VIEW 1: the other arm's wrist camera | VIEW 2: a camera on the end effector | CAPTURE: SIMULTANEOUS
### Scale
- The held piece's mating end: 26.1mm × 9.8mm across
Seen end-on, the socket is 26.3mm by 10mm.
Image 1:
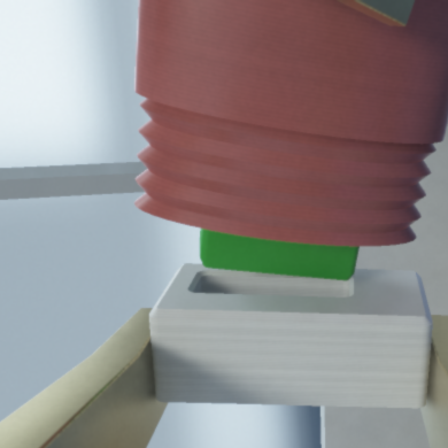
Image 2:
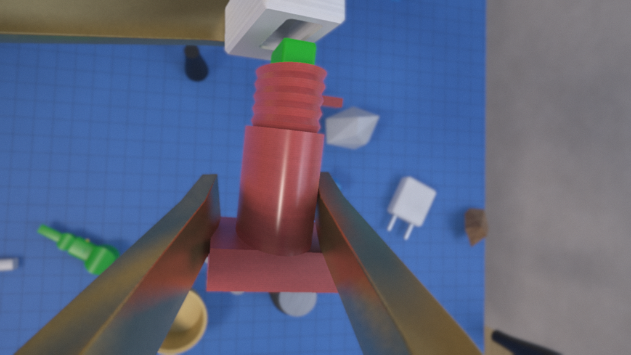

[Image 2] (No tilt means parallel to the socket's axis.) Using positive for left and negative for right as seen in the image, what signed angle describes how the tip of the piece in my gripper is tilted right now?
-6°
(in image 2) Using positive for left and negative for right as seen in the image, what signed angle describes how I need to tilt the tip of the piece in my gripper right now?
6°
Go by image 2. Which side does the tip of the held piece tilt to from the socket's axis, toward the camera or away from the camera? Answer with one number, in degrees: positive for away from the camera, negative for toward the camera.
-7
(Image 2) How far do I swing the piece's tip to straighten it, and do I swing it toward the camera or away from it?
7°, away from the camera
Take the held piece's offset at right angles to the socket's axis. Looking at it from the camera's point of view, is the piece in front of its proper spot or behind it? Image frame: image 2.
behind
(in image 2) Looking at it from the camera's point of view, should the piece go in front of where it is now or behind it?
front
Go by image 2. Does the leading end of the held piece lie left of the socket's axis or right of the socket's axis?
right
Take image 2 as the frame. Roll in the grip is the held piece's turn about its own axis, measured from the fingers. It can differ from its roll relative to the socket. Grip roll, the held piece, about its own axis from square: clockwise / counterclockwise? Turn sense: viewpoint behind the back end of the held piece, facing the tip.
clockwise
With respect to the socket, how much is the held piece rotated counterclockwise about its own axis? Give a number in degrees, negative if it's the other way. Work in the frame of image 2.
11
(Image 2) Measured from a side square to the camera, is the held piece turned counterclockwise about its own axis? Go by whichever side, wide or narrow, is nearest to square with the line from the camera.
no
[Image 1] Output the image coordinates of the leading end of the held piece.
(276, 263)
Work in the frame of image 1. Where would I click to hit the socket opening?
(273, 283)
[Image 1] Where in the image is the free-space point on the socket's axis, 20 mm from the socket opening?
(272, 167)
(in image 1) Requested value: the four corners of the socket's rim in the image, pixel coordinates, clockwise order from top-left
(201, 271), (349, 276), (349, 296), (190, 291)
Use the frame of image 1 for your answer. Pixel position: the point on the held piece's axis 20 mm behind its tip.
(292, 149)
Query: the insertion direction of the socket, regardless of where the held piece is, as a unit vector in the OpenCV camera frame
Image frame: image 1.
[-0.05, 0.91, 0.40]
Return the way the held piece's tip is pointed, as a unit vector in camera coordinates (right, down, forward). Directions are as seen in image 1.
[-0.19, 0.88, 0.43]
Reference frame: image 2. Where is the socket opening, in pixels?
(288, 37)
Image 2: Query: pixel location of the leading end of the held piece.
(292, 48)
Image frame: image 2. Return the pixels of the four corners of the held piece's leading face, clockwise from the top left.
(284, 37), (316, 43), (298, 57), (272, 52)
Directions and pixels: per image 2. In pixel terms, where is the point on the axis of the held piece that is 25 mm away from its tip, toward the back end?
(283, 128)
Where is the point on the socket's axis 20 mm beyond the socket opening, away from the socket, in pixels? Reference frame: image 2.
(287, 101)
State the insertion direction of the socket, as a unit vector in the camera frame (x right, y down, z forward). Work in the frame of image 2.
[0.01, -1.00, 0.01]
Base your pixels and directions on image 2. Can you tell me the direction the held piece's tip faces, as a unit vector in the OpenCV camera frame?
[0.12, -0.99, -0.10]
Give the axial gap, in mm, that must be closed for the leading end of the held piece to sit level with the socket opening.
3.1 mm
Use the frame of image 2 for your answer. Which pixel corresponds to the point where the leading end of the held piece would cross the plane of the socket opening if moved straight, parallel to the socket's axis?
(292, 38)
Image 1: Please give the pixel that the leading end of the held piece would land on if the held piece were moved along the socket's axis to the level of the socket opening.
(276, 280)
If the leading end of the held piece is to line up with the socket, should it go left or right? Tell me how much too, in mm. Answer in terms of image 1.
0.5 mm left
